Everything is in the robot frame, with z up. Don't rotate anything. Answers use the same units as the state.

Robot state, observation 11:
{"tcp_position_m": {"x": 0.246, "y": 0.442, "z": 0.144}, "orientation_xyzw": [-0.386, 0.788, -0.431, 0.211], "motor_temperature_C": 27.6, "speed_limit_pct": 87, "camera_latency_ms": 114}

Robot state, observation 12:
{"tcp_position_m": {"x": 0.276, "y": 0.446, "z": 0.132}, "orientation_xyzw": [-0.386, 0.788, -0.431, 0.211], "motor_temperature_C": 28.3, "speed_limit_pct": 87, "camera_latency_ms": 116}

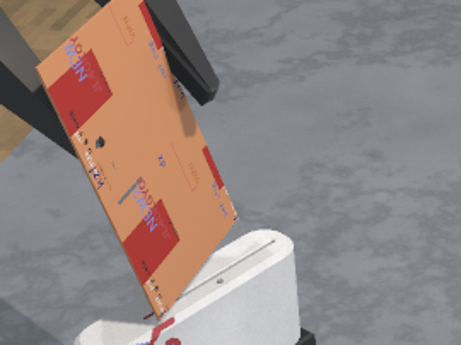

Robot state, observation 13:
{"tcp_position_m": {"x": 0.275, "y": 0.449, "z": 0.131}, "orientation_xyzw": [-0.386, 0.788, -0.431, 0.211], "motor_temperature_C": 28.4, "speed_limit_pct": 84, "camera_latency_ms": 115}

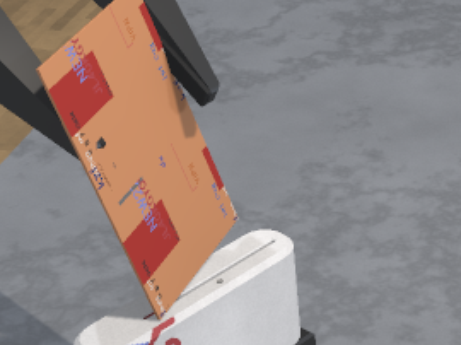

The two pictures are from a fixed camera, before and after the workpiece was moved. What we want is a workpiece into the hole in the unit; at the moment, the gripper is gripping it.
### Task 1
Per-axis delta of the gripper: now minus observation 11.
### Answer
{"x": 0.029, "y": 0.007, "z": -0.013}

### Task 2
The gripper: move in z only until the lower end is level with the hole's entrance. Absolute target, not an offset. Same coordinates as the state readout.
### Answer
{"x": 0.275, "y": 0.449, "z": 0.129}

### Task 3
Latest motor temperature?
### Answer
28.4 C
